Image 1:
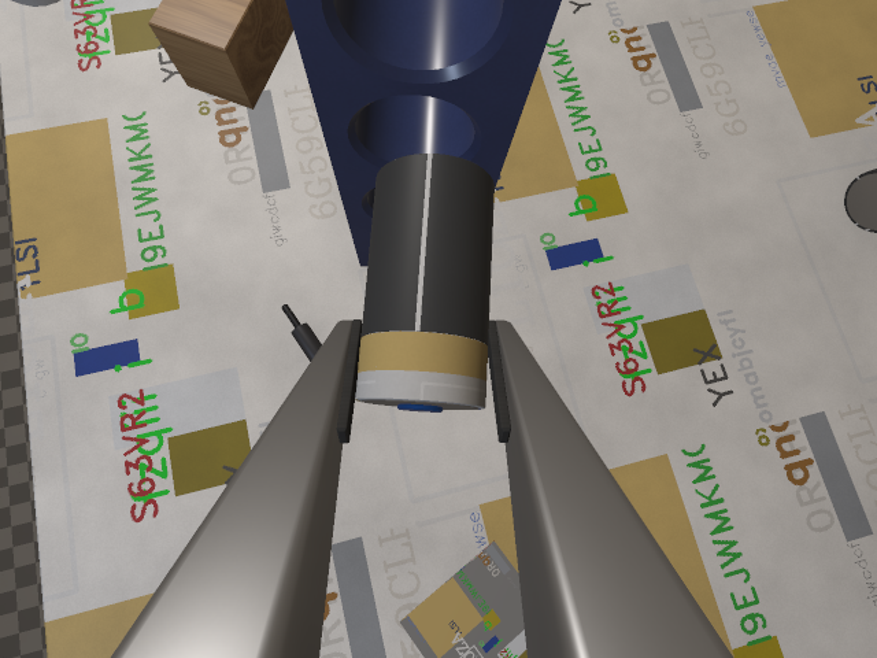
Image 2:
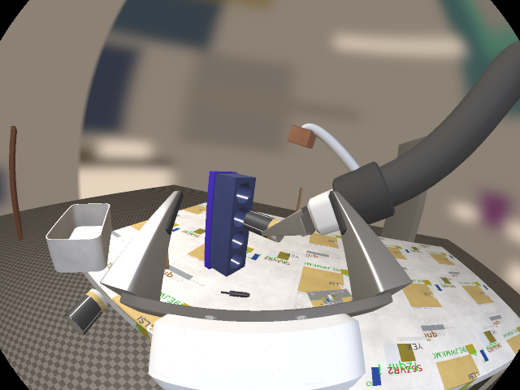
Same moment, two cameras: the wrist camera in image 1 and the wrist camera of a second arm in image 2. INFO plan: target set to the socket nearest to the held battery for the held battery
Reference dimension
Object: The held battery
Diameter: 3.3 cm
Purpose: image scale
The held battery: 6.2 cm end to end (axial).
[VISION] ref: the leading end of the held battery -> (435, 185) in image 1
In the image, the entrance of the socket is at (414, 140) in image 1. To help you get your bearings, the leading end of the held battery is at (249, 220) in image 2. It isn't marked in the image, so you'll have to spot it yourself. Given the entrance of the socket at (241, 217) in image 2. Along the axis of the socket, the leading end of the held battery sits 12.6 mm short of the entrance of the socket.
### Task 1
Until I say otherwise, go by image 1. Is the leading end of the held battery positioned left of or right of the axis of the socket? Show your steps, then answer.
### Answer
Tip at (435, 185), socket at (414, 140)
Gap along the axis ≈ 12.6 mm
Pushed straight in, it lands at (436, 145)
Its miss has a component of 21.8 px right
Scale that way ≈ 3.53 px/mm
Offset = 21.8 / 3.53 = 6.2 mm
=> right
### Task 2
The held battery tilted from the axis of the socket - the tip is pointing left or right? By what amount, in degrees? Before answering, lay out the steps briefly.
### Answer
Tip at (435, 185)
50 mm back along its center line: (423, 362)
If it were straight, that would be at (429, 362)
The difference has a component of 6.3 px left
At about 3.87 px/mm, that's 6.3 / 3.87 = 1.6 mm
Its back end leans asin(1.6 / 50) = 2° that way, so its tip points right
=> right, 2 degrees
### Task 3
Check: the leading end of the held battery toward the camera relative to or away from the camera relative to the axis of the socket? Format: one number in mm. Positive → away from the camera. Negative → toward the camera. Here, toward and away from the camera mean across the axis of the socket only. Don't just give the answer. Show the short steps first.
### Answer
Image 1: tip at (435, 185), socket at (414, 140)
Image 2: tip at (249, 220), socket at (241, 217)
Let g be the gap along the axis, d the offset away from image 1's camera, and s the offset to the right in image 1
s ≈ 6.2 mm
In image 1 it looks 11.4 mm out along the axis: 0.83 g + 0.55 d - 0.01 s = 11.4
In image 2 it looks -0.8 mm across the axis (down is positive): 0.92 d - 0.4 s = -0.8
Solving: g = 12.6 mm, d = 1.8 mm
=> 1.8
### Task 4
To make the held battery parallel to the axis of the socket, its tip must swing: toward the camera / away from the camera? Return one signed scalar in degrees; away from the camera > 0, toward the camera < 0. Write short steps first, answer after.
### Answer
If it were straight, the held battery would be seen about 61° from end-on
It's seen about 62° from end-on
Its back end leans 62 - 61 = 1° away from the camera, so its tip points toward the camera
=> 1
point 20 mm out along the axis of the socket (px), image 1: (412, 206)
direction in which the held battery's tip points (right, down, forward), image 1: [0.06, -0.98, 0.20]
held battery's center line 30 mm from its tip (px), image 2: (264, 225)
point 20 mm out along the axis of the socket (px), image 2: (251, 221)
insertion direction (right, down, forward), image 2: [-0.82, -0.21, 0.53]
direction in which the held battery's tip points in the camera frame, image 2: [-0.80, -0.22, 0.56]
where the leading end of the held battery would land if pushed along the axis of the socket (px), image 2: (243, 218)
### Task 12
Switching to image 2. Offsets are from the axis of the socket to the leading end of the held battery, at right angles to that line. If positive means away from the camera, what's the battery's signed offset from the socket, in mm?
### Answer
+6.4 mm
